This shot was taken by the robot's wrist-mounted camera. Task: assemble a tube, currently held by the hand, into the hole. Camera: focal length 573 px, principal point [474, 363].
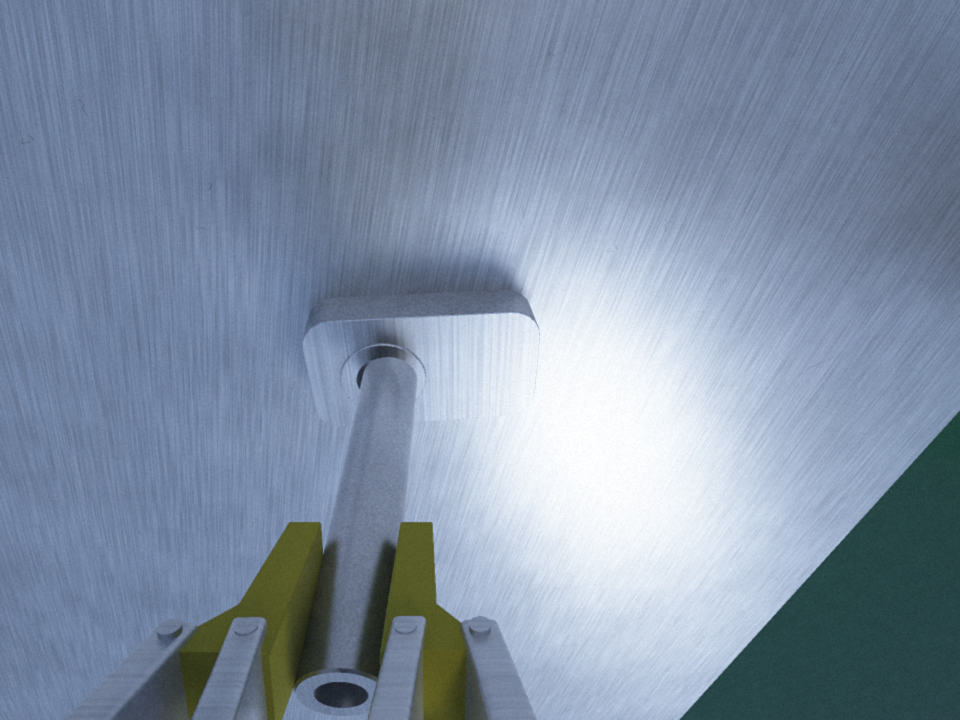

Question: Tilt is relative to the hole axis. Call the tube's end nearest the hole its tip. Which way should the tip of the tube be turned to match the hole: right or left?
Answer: Left

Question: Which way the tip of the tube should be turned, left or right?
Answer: It should be turned to the left.

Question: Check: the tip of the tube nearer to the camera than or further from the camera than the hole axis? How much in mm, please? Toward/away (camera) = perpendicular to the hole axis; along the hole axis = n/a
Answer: Nearer, 6.2 mm

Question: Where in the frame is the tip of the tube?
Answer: [390, 379]

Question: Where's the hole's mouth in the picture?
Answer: [383, 380]

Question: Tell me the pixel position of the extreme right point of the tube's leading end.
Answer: [417, 381]

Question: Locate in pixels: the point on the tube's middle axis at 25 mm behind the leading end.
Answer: [383, 420]

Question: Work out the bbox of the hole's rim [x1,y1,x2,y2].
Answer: [356, 358, 410, 400]

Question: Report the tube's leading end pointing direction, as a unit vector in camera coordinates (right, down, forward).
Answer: [-0.03, -0.58, 0.82]

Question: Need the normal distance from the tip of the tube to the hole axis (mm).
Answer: 6.7 mm
